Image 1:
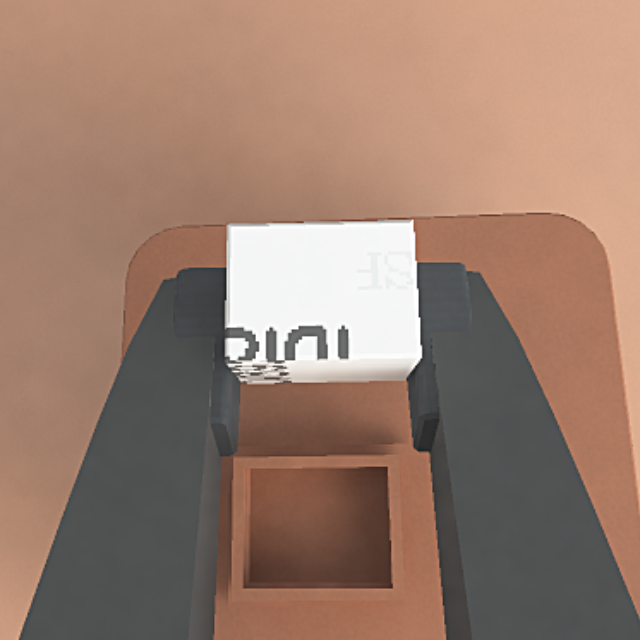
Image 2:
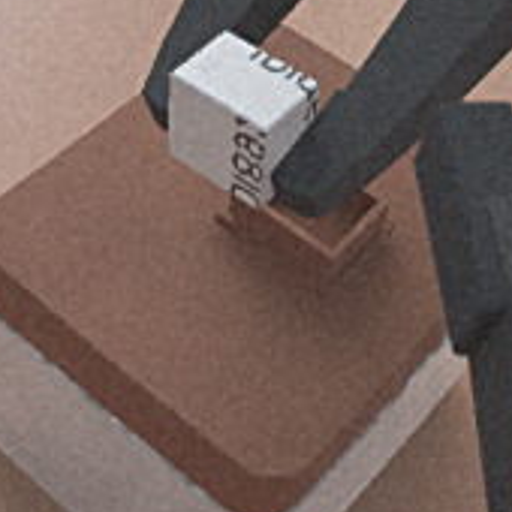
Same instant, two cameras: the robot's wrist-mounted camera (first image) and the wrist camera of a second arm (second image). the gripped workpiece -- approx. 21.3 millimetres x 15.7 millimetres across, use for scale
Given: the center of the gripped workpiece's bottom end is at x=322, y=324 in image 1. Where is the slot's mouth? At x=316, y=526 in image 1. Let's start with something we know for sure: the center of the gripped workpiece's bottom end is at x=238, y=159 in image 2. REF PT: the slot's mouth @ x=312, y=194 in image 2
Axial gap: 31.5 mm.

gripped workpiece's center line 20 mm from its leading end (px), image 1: x=321, y=289
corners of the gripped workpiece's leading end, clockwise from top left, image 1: x=247, y=273, x=394, y=269, x=400, y=377, x=247, y=380
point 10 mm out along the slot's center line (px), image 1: x=311, y=531
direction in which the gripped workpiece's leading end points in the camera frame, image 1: [0.02, 0.31, 0.95]
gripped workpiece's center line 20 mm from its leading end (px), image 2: x=245, y=81
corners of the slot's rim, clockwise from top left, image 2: x=244, y=188, x=294, y=143, x=379, y=201, x=331, y=249
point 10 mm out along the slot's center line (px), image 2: x=320, y=165
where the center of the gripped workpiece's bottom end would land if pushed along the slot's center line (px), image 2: x=219, y=259
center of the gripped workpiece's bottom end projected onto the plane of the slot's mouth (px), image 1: x=334, y=355
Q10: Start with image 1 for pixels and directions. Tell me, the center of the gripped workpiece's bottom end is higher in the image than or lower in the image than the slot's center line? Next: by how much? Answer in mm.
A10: higher, 27.9 mm
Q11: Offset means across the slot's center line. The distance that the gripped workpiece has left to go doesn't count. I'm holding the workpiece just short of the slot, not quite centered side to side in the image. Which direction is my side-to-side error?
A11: Rightward.
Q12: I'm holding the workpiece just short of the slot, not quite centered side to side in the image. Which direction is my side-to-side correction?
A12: Leftward.
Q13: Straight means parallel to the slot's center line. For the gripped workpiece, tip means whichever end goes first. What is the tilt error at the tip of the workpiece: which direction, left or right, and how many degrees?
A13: Left, 4°
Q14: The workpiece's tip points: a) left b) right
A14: a
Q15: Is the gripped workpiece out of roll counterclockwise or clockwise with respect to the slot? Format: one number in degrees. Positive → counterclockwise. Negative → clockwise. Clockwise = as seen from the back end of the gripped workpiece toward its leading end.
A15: 0
